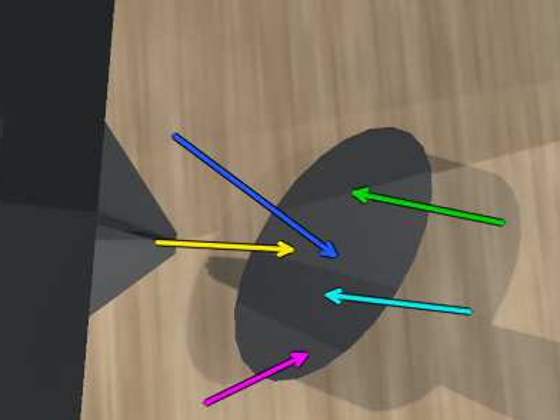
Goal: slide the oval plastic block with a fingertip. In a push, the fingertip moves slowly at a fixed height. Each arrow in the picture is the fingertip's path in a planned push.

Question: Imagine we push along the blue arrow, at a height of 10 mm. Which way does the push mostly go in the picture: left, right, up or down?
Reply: right

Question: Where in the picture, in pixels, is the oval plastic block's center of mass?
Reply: (330, 252)

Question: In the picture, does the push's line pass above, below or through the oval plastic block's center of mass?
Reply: Through it

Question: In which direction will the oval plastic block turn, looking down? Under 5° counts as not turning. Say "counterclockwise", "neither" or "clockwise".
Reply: neither
